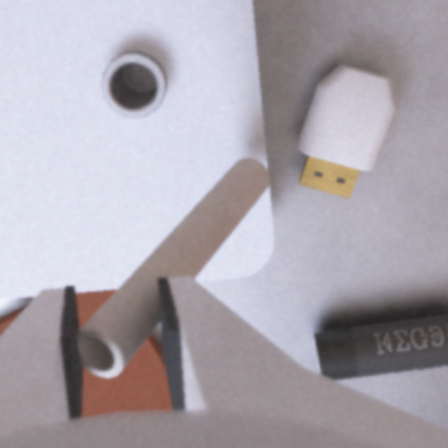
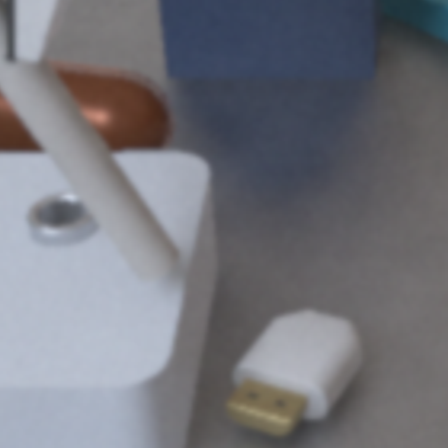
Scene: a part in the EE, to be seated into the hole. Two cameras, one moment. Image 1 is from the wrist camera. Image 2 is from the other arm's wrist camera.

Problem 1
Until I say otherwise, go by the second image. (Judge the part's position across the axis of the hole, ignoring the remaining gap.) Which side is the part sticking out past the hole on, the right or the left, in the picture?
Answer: right
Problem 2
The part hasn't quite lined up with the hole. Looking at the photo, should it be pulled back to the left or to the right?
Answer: It should be pulled back to the left.
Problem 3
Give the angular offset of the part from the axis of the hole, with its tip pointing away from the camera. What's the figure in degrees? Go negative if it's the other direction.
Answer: 0.4
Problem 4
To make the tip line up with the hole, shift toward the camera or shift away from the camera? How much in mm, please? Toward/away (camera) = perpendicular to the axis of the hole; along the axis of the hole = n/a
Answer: away, 29.3 mm
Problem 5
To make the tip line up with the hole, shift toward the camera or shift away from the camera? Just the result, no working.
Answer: away
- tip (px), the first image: [250, 177]
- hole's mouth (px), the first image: [133, 86]
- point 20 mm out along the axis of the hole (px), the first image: [122, 104]
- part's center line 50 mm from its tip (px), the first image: [155, 286]
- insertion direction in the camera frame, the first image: [0.11, -0.36, 0.93]
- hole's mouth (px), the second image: [61, 210]
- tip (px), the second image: [158, 263]
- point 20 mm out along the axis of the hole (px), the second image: [49, 130]
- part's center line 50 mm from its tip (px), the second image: [22, 73]
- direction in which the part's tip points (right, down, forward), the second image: [0.47, 0.73, 0.50]
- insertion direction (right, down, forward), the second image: [0.08, 0.86, 0.50]
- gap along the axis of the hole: 3.3 mm
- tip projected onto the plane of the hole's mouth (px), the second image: [159, 276]
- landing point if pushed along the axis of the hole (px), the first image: [249, 173]
